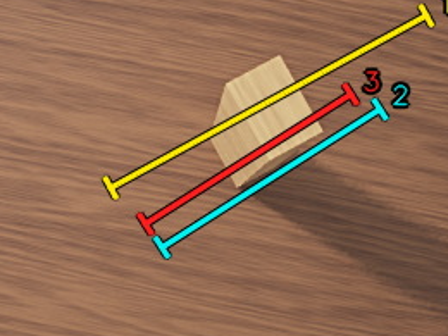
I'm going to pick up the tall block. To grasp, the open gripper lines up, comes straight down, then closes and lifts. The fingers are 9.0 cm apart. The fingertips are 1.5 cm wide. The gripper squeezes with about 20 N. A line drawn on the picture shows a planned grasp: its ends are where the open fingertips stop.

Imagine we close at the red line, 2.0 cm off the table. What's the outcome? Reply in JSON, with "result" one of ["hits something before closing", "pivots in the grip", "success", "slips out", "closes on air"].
{"result": "success"}
